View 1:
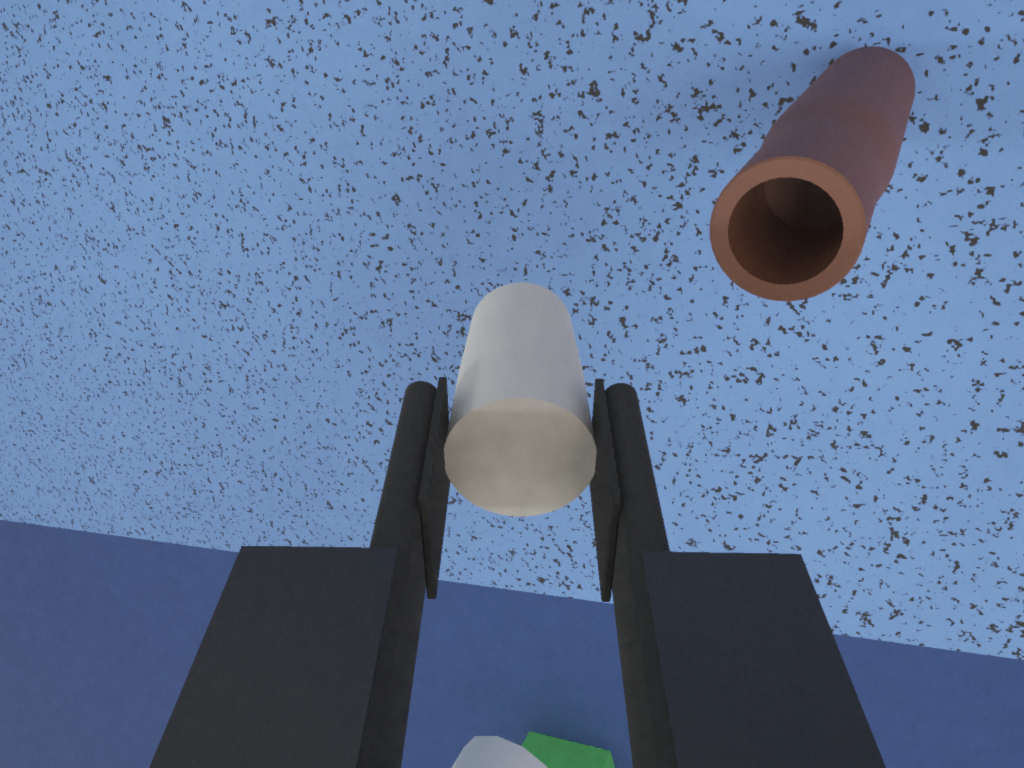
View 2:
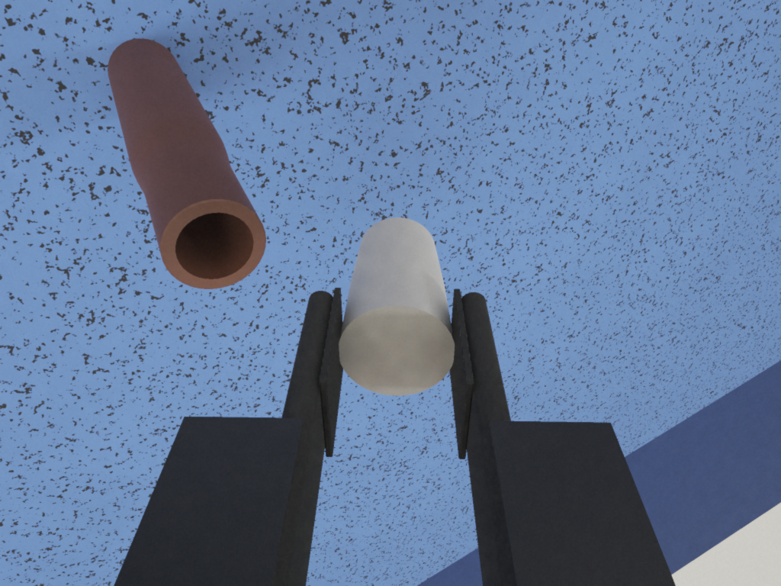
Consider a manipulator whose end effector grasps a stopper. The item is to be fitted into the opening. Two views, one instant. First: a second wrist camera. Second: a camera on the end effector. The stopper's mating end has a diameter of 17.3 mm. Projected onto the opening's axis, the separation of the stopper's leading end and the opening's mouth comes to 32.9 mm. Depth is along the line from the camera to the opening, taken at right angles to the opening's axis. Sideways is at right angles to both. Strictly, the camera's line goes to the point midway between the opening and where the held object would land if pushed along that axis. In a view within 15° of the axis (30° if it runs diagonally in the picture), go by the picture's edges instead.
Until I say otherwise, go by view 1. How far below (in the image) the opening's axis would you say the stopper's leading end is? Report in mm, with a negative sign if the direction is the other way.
9.9
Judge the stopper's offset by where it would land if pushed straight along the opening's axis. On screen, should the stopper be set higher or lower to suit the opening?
higher
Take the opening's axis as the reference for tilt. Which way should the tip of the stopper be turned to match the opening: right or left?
Right
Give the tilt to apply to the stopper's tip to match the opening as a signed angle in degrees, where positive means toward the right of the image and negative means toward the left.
+26°
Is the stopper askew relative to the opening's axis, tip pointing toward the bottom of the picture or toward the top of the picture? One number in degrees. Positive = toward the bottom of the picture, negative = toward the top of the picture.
-4
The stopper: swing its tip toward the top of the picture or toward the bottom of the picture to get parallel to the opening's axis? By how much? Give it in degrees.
Down, 4°
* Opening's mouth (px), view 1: x=783, y=232
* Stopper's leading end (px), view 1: x=521, y=327
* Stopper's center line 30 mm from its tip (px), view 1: x=520, y=451
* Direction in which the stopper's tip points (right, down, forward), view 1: [0.02, -0.57, 0.82]
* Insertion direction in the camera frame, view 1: [0.45, -0.45, 0.77]
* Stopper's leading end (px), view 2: x=397, y=251
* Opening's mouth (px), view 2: x=215, y=247
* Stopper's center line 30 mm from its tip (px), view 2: x=396, y=346
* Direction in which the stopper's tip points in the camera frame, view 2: [0.02, -0.57, 0.82]
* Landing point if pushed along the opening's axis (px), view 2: x=339, y=182
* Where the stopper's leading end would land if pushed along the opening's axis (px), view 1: x=598, y=258
